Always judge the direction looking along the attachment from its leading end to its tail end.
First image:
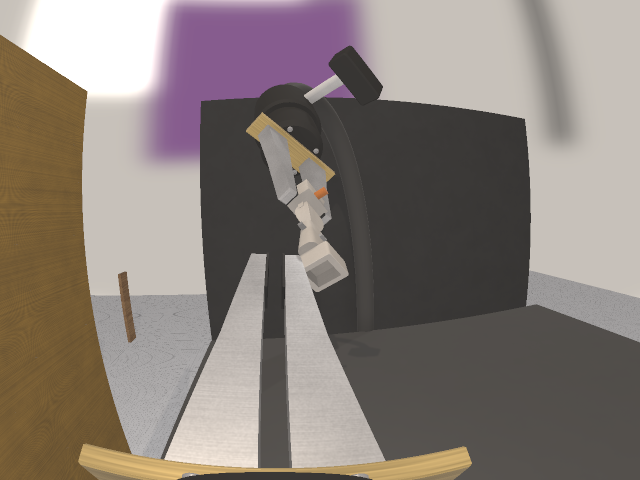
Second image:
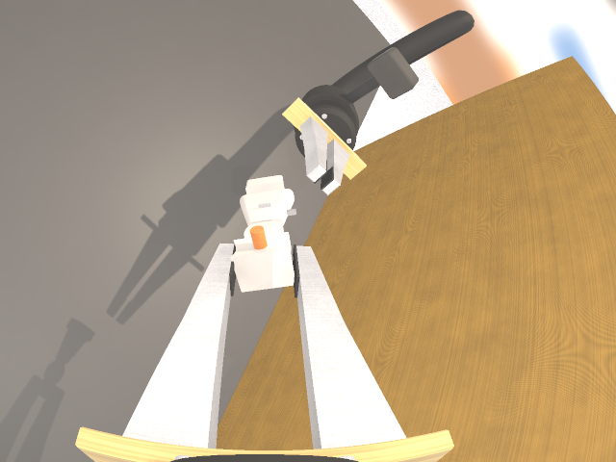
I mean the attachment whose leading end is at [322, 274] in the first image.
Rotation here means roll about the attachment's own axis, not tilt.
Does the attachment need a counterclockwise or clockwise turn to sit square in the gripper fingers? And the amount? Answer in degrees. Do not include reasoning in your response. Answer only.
Counterclockwise, 12°
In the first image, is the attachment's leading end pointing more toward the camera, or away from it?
Toward
